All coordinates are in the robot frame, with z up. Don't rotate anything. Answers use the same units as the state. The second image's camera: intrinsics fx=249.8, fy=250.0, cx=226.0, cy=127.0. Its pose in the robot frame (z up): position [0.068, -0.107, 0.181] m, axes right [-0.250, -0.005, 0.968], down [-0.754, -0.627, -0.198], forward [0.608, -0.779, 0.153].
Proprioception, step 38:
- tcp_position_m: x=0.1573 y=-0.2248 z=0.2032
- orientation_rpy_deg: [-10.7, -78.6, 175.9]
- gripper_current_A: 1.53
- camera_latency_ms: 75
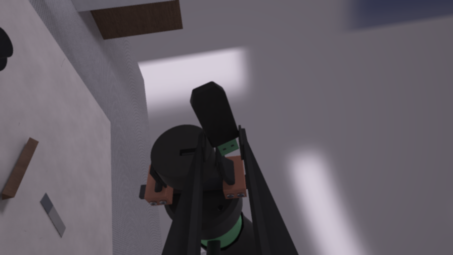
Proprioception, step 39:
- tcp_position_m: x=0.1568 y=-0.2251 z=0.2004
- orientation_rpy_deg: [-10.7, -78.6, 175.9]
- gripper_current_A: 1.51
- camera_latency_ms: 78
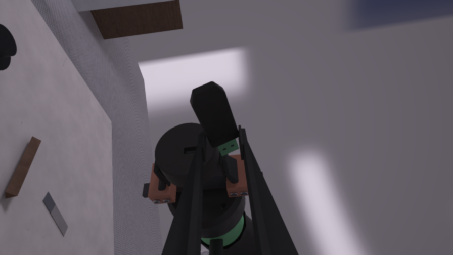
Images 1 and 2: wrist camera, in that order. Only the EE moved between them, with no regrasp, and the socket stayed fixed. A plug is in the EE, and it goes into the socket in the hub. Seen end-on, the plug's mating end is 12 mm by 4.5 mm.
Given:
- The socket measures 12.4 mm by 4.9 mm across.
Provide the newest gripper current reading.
1.51 A
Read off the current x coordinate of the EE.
0.1568 m
